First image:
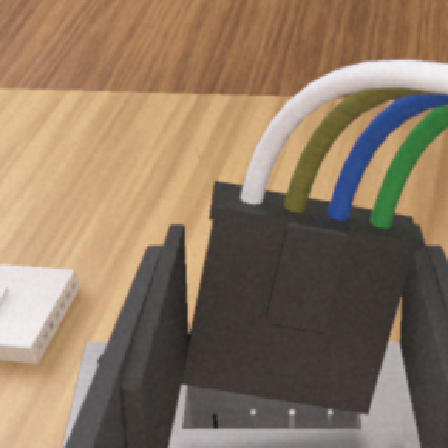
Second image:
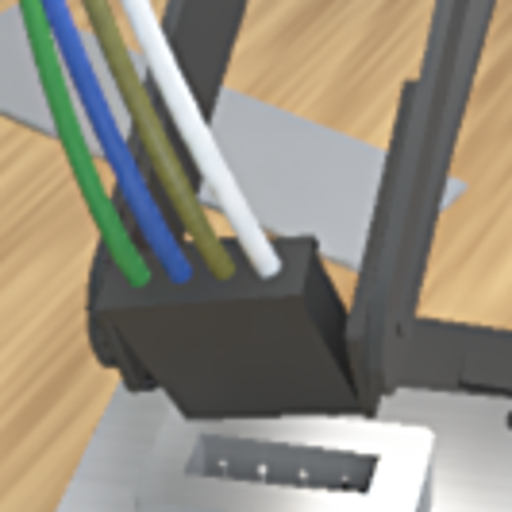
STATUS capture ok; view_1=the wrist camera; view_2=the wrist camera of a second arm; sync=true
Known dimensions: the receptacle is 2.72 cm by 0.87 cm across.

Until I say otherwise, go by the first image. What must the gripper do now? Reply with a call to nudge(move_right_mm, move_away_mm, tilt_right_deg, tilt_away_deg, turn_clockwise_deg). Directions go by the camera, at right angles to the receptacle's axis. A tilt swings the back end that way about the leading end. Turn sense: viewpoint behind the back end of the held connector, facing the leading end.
nudge(-0.5, 3.9, -13, -17, 0)

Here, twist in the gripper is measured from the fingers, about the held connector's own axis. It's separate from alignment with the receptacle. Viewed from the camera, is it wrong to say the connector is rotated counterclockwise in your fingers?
No
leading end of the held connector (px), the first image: [275, 383]
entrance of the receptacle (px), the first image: [272, 405]
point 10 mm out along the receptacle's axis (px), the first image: [271, 362]
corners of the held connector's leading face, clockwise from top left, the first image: [185, 353], [362, 382], [368, 416], [181, 385]
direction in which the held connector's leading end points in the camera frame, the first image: [-0.21, 0.92, 0.32]
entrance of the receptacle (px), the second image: [282, 463]
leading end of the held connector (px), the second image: [279, 393]
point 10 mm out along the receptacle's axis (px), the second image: [276, 411]
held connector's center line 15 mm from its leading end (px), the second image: [240, 331]
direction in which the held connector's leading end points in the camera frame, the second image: [0.42, 0.48, 0.77]
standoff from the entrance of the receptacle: 9.9 mm
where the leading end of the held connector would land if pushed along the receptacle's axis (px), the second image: [284, 445]
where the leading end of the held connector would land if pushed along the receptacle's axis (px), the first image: [275, 426]
